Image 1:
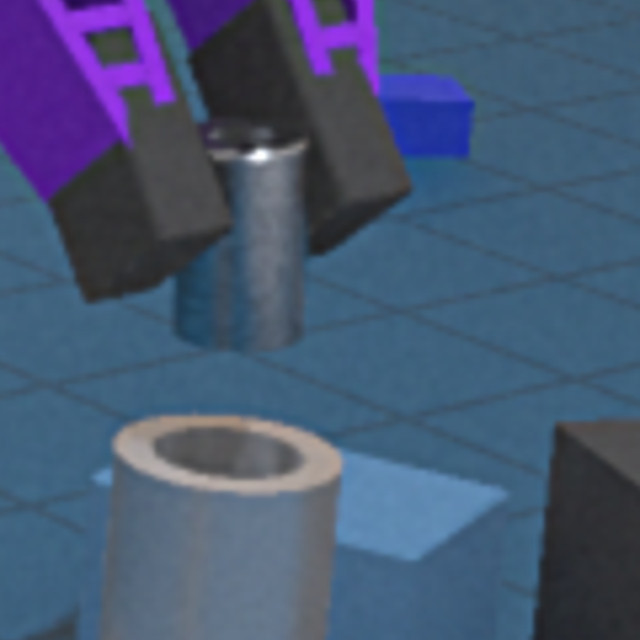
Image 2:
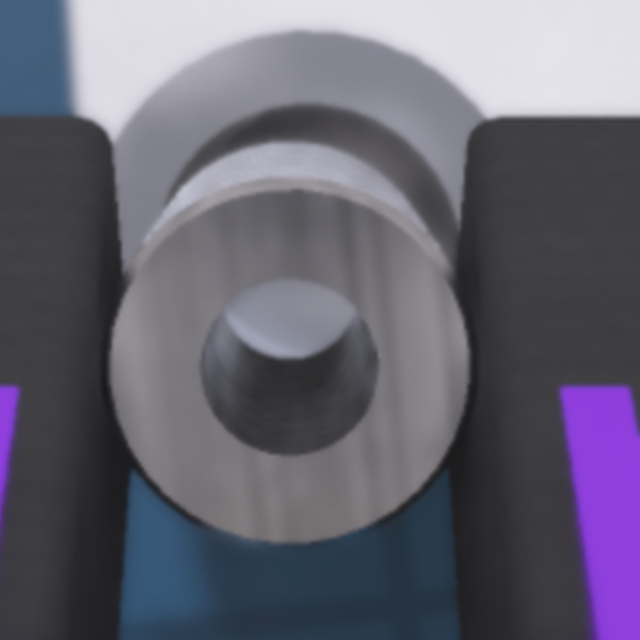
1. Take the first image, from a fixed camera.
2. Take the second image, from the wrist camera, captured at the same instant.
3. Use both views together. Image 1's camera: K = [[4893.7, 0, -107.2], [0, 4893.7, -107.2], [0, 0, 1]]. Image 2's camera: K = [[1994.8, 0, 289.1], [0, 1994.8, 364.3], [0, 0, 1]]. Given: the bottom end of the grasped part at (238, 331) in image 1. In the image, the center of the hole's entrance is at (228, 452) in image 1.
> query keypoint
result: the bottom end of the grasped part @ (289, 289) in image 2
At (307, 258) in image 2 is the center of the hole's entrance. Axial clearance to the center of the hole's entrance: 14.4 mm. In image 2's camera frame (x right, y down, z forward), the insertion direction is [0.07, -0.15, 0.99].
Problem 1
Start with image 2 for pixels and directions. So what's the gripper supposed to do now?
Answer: Swing the grasped part's rear end 4° left, pivoting on its tip. Then push it straight in.
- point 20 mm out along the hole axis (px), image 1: (243, 284)
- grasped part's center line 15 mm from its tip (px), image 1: (241, 204)
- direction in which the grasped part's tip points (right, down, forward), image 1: [0.00, 0.97, 0.24]
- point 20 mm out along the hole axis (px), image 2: (282, 300)
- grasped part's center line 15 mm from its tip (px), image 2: (289, 336)
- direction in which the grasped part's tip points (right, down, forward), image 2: [0.00, -0.17, 0.99]
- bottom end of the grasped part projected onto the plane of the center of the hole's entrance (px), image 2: (306, 260)
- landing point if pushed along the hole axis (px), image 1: (228, 452)
